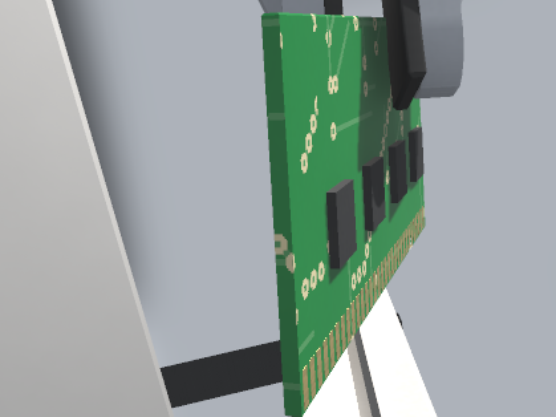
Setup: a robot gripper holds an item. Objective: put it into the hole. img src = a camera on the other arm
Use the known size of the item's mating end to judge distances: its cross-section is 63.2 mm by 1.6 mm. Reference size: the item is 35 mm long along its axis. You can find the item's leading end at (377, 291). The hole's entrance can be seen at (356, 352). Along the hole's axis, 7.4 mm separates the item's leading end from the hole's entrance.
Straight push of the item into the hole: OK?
Not yet. Twist the item 20° counterclockwise, as seen from its tail end. Shift the item 3.1 mm left and 1.2 mm toward the camera. Then push it straight in.
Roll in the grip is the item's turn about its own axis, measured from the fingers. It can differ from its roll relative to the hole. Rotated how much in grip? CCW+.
-20°
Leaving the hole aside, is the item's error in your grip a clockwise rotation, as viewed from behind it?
Yes
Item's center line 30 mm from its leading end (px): (366, 55)
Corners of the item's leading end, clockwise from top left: (414, 228), (424, 228), (306, 412), (289, 410)
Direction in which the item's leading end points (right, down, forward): [0.05, 1.00, 0.08]
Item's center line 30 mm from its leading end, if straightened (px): (364, 55)
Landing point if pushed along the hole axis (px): (380, 347)
